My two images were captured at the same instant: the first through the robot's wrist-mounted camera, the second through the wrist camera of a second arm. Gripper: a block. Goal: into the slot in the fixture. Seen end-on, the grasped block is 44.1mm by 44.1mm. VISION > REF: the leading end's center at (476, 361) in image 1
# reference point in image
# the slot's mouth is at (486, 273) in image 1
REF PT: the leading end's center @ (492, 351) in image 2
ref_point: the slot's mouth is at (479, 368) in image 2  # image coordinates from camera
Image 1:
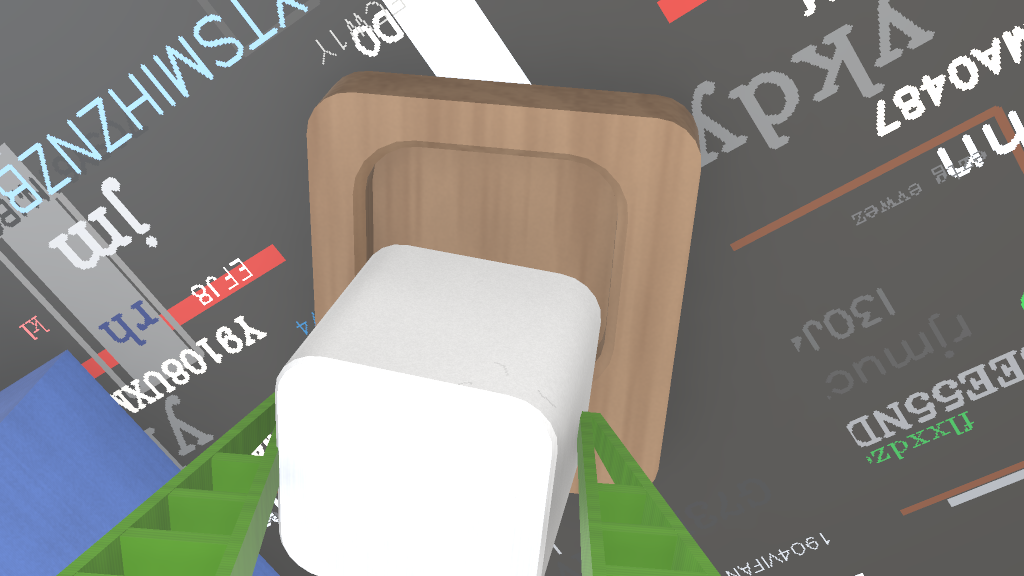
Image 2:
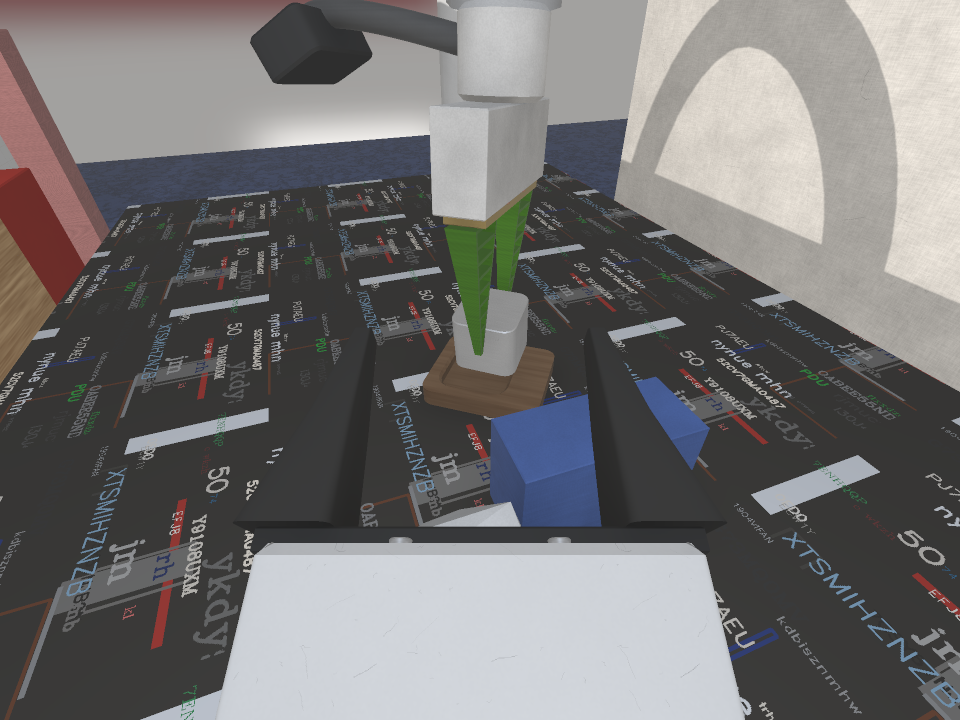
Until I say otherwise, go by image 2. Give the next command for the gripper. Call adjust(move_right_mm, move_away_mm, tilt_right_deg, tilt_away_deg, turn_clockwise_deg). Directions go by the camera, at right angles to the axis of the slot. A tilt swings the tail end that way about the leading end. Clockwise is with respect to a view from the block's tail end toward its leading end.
adjust(-9.5, 2.0, 2, 7, -2)
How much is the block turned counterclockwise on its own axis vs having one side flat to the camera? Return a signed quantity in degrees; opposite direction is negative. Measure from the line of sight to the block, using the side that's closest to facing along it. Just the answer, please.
-19
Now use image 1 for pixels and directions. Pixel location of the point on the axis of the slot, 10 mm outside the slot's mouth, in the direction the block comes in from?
(479, 298)
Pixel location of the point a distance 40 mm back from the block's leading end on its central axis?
(408, 495)
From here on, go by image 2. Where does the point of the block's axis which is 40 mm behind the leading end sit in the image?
(490, 308)
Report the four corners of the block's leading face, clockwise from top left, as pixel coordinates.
(474, 328), (528, 338), (511, 378), (454, 365)
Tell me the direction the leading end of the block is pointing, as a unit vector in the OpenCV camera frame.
[0.04, 0.72, 0.69]
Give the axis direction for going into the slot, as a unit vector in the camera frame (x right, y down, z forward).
[0.00, 0.80, 0.61]
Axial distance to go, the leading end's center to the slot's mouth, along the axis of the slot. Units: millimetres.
17.1 mm
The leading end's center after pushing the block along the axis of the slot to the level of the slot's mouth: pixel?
(491, 370)
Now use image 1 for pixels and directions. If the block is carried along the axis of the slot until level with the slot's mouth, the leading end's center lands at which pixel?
(488, 316)
